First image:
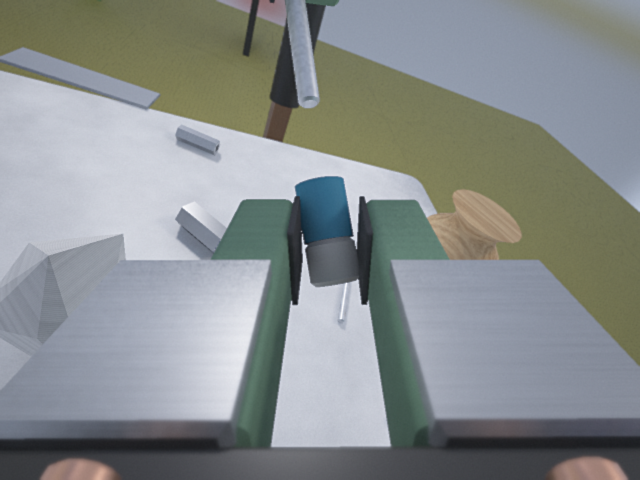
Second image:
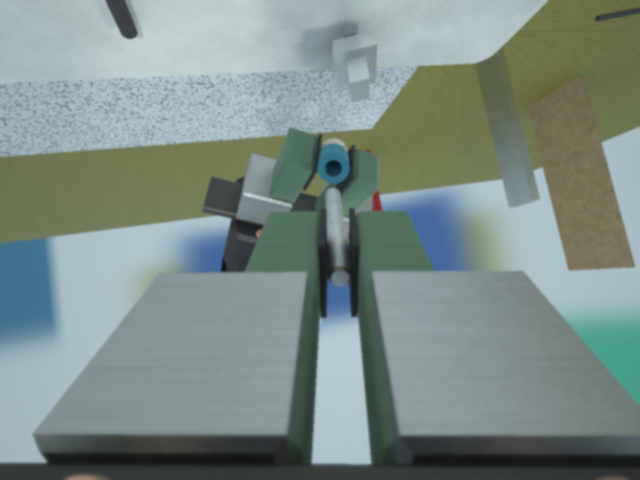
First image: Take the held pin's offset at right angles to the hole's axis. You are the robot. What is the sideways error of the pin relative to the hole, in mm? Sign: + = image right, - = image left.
+0.9 mm
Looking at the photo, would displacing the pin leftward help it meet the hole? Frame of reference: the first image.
Yes
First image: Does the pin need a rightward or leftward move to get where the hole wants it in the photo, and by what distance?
Leftward, 0.9 mm
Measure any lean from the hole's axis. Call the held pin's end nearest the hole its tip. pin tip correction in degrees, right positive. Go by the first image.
2
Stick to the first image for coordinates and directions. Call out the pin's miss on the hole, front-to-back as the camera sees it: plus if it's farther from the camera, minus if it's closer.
-3.0 mm
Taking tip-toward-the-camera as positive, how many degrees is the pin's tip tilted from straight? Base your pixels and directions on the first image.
2 degrees
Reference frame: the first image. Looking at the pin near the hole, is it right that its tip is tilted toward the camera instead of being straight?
Yes
